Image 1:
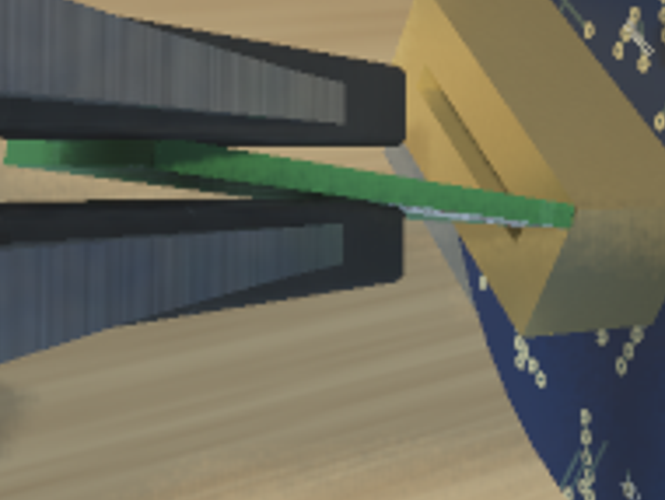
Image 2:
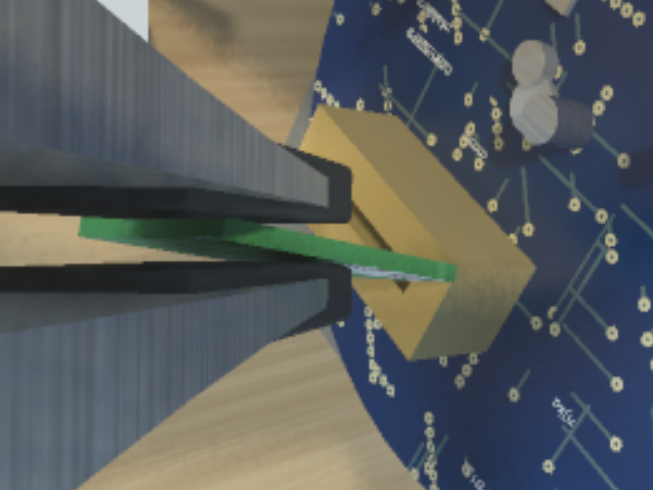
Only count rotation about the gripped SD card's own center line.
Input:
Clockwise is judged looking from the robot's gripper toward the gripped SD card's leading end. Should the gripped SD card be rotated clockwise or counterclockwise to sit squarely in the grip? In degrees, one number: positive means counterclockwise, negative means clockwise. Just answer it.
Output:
0
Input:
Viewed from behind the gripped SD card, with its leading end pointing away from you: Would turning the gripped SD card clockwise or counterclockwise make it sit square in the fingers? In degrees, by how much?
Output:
0°
